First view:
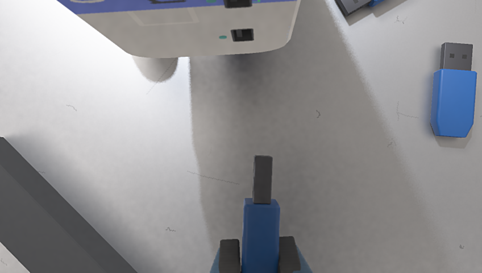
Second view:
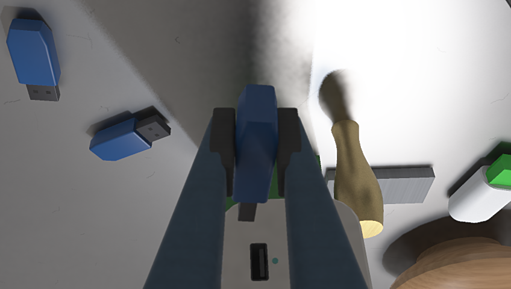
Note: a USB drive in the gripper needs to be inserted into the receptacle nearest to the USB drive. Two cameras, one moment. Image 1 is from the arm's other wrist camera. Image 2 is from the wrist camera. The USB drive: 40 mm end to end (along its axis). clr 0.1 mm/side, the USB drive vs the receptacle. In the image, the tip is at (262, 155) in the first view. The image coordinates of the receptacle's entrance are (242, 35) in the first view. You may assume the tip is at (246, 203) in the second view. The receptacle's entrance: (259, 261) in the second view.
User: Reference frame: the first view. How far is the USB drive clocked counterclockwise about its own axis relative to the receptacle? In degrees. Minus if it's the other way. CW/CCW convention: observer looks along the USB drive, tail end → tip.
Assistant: -2
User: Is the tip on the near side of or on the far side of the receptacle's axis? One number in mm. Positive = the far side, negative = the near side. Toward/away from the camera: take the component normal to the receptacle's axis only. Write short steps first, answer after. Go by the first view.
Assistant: The first view: tip at (262, 155), receptacle at (242, 35)
The second view: tip at (246, 203), receptacle at (259, 261)
Let g be the gap along the axis, d the offset away from the first view's camera, and s the offset to the right in the first view
s ≈ 3.7 mm
In the first view it looks 31.3 mm out along the axis: 0.97 g + 0.24 d = 31.3
In the second view it looks 15.7 mm out along the axis: 0.43 g + 0.9 d - 0.04 s = 15.7
Solving: g = 31.7 mm, d = 2.5 mm
Final answer: 2.5
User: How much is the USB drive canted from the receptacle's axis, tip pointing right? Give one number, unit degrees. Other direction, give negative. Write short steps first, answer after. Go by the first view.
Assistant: Tip at (262, 155)
30 mm back along its center line: (258, 270)
If it were straight, that would be at (268, 270)
The difference has a component of 10.4 px left
At about 3.82 px/mm, that's 10.4 / 3.82 = 2.7 mm
Its tail end leans asin(2.7 / 30) = 5° that way, so its tip points right
Final answer: 5
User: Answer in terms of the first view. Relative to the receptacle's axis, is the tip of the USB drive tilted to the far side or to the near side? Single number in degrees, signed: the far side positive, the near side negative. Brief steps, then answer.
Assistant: If it were straight, the USB drive would be seen about 90° from end-on
It's seen about 91° from end-on
Its tail end leans 91 - 90 = 1° to the far side, so its tip points to the near side
Final answer: -1
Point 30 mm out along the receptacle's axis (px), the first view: (248, 150)
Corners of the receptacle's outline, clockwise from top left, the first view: (232, 29), (251, 28), (252, 40), (234, 41)
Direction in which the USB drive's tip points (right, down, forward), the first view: [0.04, -1.00, 0.02]
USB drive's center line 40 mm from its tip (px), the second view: (260, 103)
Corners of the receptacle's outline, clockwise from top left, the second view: (251, 244), (265, 244), (267, 279), (252, 279)
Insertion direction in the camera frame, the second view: [0.00, 0.62, 0.79]
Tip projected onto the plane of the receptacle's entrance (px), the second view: (247, 254)
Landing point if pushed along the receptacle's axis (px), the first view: (256, 37)
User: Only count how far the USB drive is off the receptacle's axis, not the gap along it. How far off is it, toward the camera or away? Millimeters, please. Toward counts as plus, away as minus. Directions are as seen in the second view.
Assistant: -2.6 mm
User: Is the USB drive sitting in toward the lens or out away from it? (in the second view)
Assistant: out
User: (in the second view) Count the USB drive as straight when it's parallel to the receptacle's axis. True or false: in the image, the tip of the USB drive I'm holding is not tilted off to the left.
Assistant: False
